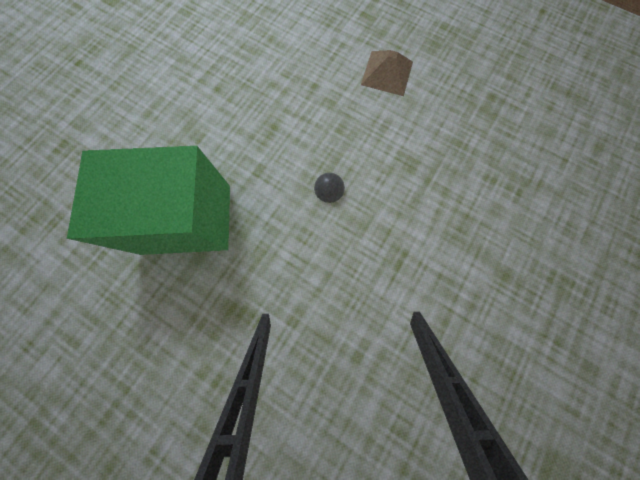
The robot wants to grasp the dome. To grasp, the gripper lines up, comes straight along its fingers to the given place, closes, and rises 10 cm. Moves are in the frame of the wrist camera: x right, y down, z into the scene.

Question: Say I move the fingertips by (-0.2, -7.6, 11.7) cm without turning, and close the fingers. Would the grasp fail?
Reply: Yes
